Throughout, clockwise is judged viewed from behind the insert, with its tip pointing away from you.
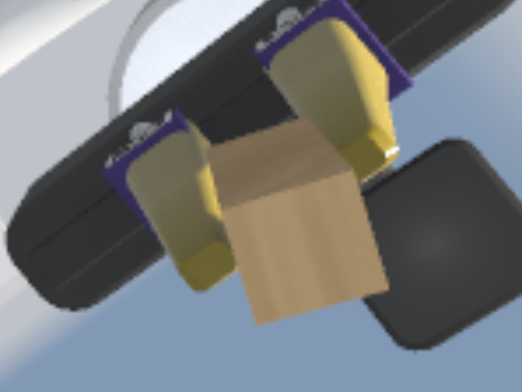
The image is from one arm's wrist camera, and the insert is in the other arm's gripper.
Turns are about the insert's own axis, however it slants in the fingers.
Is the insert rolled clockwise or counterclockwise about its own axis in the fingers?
counterclockwise
